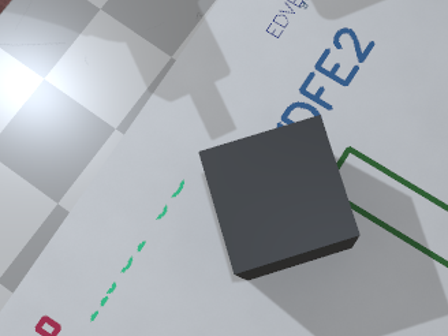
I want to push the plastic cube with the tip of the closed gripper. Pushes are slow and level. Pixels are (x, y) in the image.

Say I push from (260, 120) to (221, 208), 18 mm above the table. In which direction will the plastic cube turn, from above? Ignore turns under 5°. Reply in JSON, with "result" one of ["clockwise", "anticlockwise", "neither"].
{"result": "anticlockwise"}
